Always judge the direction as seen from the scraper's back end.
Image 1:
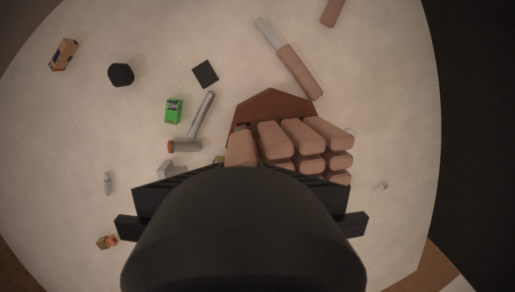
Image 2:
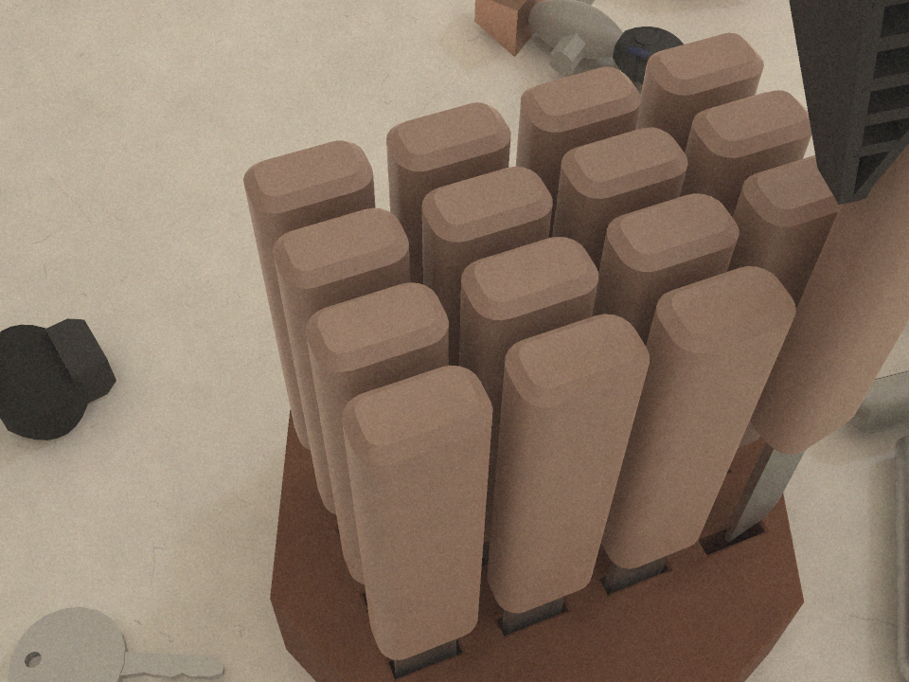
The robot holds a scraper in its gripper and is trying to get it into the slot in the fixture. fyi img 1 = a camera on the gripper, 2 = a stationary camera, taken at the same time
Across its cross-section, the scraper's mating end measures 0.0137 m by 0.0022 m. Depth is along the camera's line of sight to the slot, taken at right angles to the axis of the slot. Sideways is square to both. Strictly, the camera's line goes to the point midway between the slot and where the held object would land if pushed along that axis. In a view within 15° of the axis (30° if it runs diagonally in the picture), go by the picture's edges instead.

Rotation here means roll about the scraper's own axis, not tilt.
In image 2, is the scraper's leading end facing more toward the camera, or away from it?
Away
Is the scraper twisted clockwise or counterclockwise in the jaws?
Counterclockwise
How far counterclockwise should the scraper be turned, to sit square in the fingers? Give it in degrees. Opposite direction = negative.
-18
